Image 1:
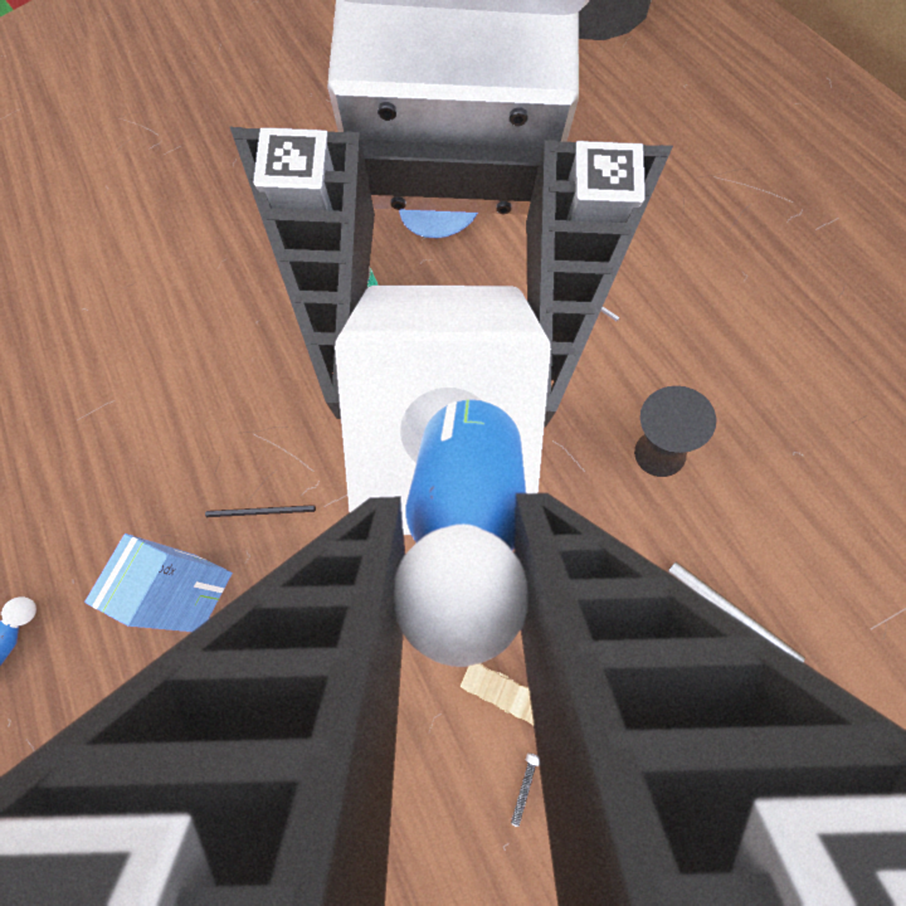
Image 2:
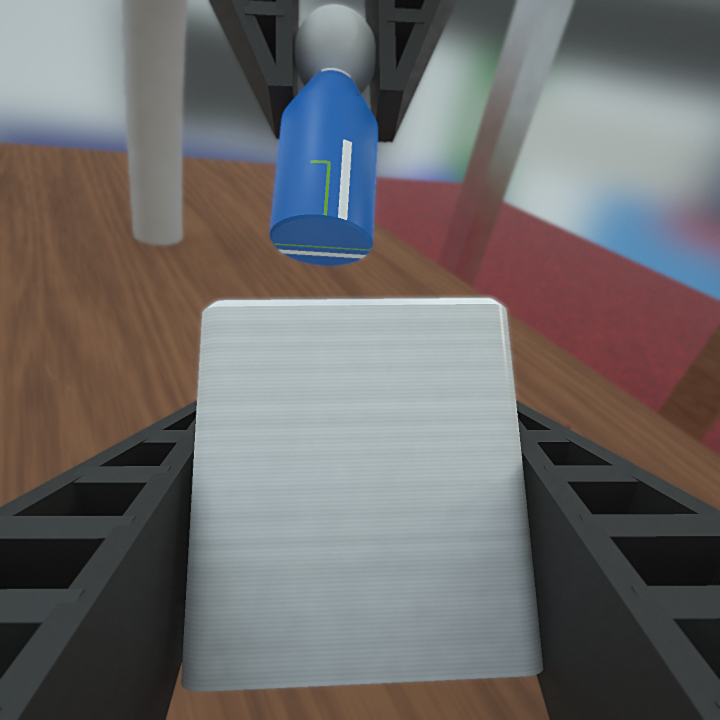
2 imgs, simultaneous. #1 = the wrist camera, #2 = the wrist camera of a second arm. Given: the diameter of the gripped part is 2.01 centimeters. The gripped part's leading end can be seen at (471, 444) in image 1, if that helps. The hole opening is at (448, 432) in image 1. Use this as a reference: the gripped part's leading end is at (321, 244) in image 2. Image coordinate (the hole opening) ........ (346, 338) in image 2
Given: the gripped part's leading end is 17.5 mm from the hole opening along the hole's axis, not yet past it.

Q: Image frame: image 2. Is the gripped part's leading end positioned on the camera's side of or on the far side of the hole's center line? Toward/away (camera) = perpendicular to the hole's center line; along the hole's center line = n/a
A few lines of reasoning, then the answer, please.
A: Image 2: leading end at (321, 244), hole at (346, 338)
Image 1: leading end at (471, 444), hole at (448, 432)
Let g be the gap along the axis, d the offset away from image 2's camera, and s the offset to the right in image 2
s ≈ -4.7 mm
In image 2 it looks 18.4 mm out along the axis: 0.96 g - 0.28 d - 0.01 s = 18.4
In image 1 it looks 2.5 mm out along the axis: 0.43 g + 0.9 d - 0.01 s = 2.5
Solving: g = 17.5 mm, d = -5.6 mm
Answer: camera's side
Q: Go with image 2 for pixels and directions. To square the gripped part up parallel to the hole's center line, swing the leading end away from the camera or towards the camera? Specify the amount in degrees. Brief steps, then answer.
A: Leading end at (321, 244)
50 mm back along its center line: (337, 37)
If it were straight, that would be at (320, 36)
The difference has a component of 0.1 px towards the camera
At about 4.15 px/mm, that's 0.1 / 4.15 = 0.0 mm
Its tail end leans asin(0.0 / 50) = 0° that way
Answer: 0°
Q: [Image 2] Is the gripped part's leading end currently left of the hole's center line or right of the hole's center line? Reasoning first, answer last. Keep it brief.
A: Leading end at (321, 244), hole at (346, 338)
Gap along the axis ≈ 17.5 mm
Pushed straight in, it lands at (321, 330)
Its miss has a component of 24.7 px left
Scale that way ≈ 5.22 px/mm
Offset = 24.7 / 5.22 = 4.7 mm
Answer: left
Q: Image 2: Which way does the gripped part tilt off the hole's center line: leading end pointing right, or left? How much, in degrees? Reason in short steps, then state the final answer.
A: Leading end at (321, 244)
50 mm back along its center line: (337, 37)
If it were straight, that would be at (320, 36)
The difference has a component of 17.0 px right
At about 4.56 px/mm, that's 17.0 / 4.56 = 3.7 mm
Its tail end leans asin(3.7 / 50) = 4° that way, so its leading end points left
Answer: left, 4°
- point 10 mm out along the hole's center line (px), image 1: (448, 452)
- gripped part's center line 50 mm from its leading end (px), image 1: (458, 622)
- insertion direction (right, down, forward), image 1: [-0.01, -0.46, 0.89]
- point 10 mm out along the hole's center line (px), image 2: (345, 291)
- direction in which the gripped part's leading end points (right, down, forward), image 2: [-0.05, 0.97, -0.23]
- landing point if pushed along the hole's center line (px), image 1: (468, 410)
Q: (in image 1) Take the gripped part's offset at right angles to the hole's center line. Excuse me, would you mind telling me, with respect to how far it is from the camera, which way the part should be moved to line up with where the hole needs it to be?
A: Farther from the camera
